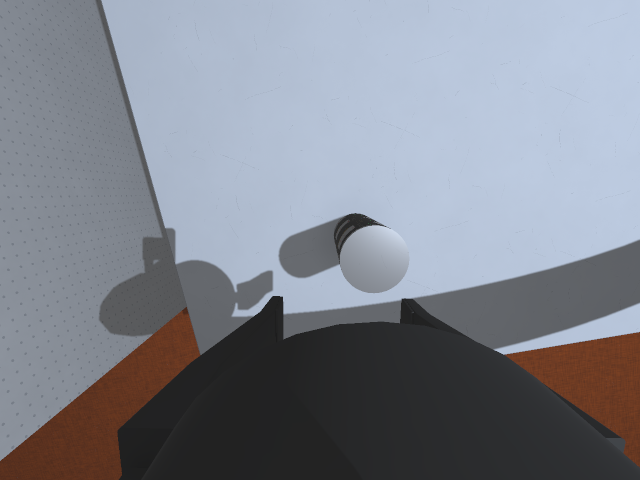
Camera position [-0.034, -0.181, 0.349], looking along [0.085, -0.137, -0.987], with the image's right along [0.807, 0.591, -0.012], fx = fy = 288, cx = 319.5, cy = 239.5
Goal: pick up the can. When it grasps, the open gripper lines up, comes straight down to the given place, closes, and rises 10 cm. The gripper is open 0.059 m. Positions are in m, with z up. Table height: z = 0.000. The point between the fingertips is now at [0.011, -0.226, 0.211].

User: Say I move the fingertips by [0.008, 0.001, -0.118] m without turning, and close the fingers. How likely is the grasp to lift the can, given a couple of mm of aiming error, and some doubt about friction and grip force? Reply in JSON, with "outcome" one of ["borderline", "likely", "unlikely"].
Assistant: {"outcome": "unlikely"}

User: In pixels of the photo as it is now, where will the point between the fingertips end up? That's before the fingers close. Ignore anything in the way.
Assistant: [341, 267]

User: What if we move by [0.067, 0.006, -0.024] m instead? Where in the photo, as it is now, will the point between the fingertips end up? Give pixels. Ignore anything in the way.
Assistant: [433, 355]

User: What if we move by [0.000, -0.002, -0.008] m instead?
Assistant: [338, 315]

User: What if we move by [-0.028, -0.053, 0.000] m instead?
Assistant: [237, 364]

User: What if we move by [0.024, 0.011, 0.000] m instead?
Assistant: [392, 330]
